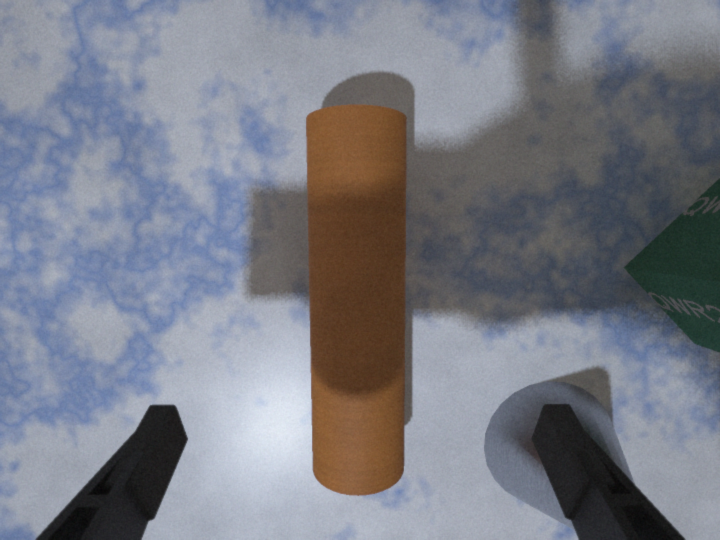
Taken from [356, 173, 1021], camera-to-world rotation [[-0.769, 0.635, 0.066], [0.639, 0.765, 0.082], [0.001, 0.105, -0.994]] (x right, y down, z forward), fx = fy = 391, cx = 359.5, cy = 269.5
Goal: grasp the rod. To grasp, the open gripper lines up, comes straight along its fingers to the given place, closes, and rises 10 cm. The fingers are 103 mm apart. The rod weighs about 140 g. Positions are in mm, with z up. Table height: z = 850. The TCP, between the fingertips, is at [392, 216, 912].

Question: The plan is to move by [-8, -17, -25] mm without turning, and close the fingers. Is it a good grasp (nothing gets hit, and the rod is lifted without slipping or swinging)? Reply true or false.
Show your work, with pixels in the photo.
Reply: Open fingertips: [200, 338] and [494, 337]
Their height above the table: 38 mm
Way in: clear.
The fingers overlap it by 3 mm from their tips.
They meet a corner or a slope.
That's too steep for friction to hold.
Answer: false
